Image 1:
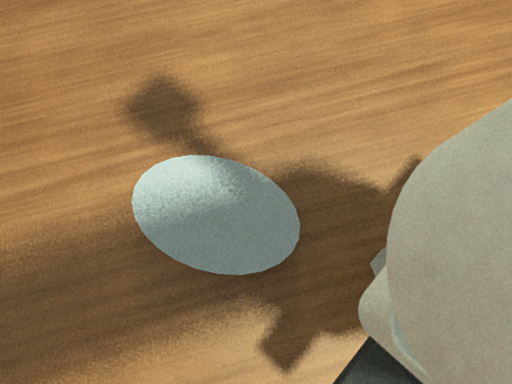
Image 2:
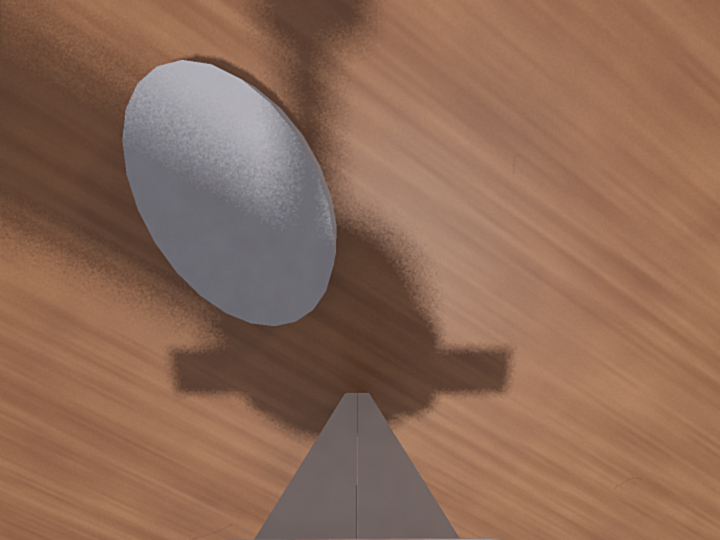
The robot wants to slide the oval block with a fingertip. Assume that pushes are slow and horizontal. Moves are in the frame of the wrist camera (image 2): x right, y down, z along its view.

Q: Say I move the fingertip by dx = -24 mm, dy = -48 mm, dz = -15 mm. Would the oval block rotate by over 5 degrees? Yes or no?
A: No
